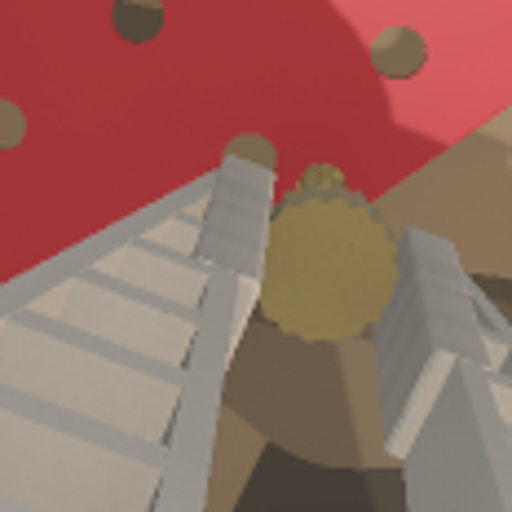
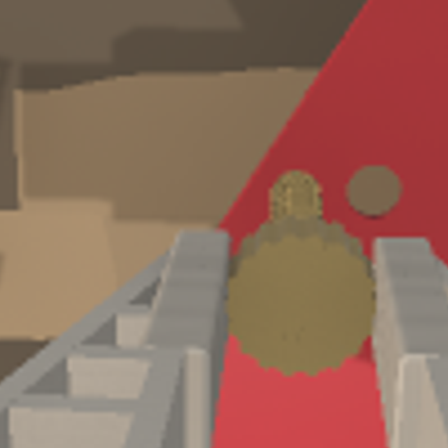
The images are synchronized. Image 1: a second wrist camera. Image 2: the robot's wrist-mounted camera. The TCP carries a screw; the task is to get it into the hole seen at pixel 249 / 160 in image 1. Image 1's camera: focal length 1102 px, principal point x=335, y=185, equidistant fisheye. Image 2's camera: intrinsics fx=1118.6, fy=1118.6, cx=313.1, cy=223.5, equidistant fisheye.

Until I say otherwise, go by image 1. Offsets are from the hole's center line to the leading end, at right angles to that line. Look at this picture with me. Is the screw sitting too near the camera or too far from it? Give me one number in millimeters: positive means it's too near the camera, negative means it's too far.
-3.0 mm
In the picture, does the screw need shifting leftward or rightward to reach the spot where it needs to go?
It needs shifting leftward.
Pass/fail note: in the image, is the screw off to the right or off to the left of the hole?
Off to the right
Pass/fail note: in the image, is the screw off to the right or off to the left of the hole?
Off to the right
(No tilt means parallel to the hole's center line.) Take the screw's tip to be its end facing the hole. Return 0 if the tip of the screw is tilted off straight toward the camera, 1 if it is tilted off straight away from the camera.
1
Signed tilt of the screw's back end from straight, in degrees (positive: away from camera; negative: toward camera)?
-3°
